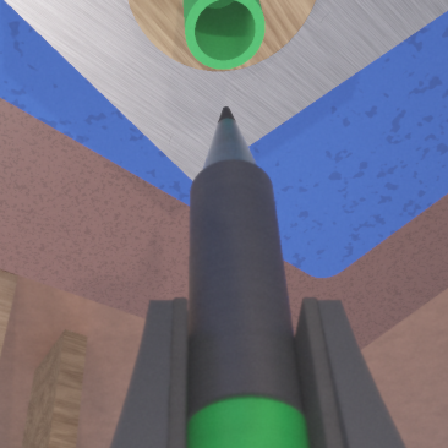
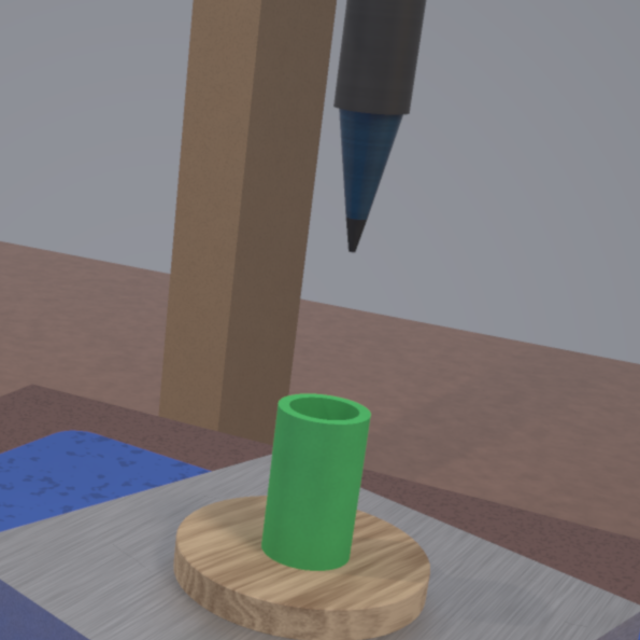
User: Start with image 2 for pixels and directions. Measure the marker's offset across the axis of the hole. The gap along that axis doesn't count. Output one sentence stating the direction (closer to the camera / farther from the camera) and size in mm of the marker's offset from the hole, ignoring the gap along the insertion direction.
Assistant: The marker is 3 mm closer to the camera.
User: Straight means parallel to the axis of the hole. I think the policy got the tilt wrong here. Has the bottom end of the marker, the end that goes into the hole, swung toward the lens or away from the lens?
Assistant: away
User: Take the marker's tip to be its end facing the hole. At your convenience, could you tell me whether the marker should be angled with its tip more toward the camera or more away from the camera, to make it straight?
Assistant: Toward
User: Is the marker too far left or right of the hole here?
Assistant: right
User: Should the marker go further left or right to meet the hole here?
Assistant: left
